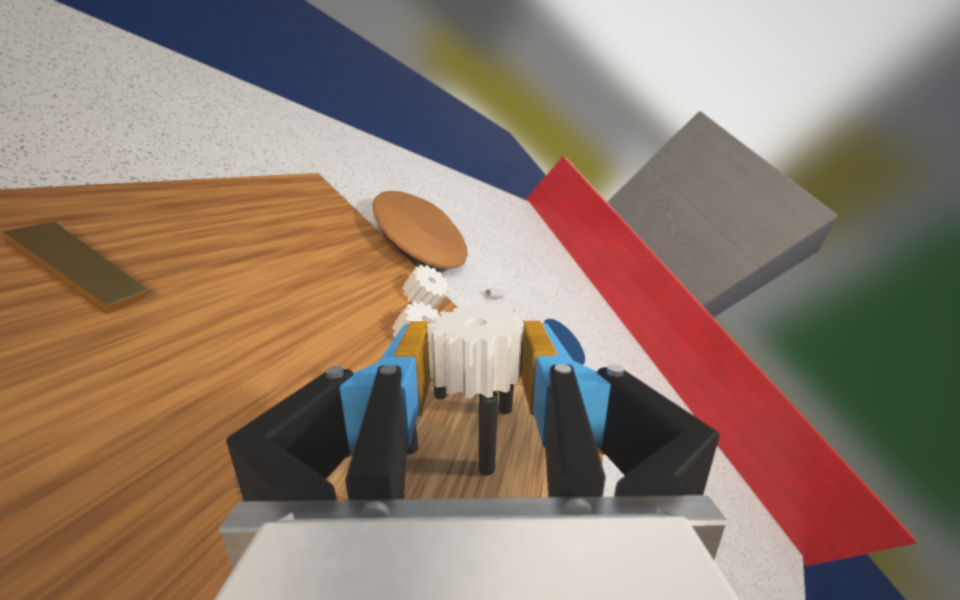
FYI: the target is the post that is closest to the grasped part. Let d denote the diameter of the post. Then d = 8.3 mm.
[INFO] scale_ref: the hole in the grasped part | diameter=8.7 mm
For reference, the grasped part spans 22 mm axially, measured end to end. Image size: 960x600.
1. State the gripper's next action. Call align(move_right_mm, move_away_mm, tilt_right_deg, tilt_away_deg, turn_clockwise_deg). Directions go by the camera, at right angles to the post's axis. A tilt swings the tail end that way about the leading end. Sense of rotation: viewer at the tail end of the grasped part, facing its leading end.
align(5.5, -1.6, 0, -9, 0)
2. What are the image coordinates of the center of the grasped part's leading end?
(475, 372)
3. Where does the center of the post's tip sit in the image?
(488, 394)
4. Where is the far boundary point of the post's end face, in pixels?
(488, 388)
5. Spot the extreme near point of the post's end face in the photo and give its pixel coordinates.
(488, 399)
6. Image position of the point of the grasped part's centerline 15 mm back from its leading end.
(475, 339)
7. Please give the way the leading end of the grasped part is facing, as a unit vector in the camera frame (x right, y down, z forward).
[0.00, 0.95, 0.32]
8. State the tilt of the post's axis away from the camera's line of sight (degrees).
48
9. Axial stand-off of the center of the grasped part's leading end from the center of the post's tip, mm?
10.3 mm
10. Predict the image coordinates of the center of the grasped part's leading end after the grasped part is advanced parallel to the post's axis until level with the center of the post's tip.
(475, 391)
